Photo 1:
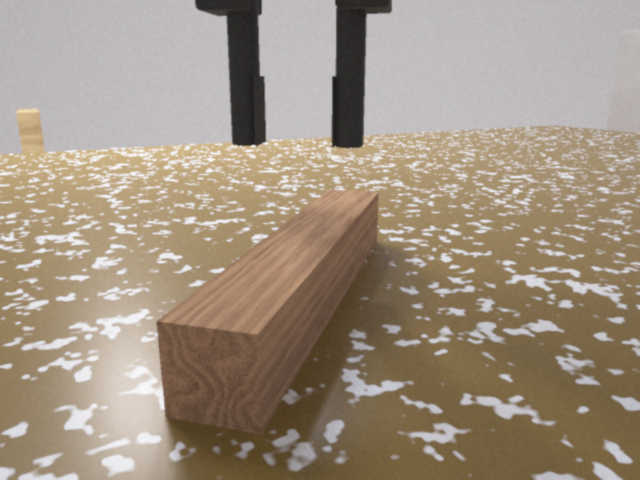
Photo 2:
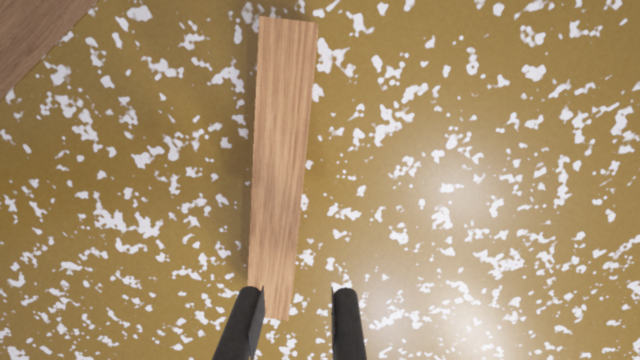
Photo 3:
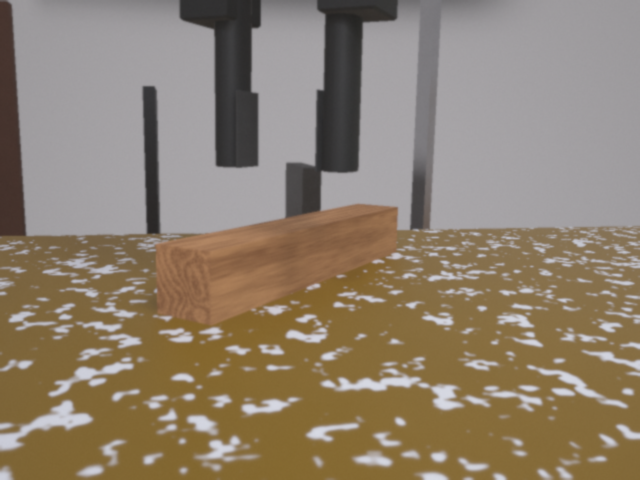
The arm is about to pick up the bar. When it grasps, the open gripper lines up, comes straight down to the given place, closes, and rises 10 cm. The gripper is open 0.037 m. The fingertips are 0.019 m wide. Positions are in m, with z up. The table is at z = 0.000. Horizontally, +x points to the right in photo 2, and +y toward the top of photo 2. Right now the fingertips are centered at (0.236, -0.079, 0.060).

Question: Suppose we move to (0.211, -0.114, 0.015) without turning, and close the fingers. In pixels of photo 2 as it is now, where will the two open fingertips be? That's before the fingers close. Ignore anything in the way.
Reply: (245, 297) and (296, 298)

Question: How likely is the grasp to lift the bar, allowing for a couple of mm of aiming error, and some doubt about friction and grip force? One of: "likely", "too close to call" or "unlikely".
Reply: likely

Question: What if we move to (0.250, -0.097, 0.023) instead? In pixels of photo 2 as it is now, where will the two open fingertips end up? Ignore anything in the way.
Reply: (296, 284) and (350, 285)

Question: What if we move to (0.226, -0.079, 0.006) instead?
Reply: (265, 248) and (316, 248)

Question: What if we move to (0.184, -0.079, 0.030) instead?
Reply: (194, 266) and (251, 267)

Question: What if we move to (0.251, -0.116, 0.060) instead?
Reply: (295, 352) and (357, 353)
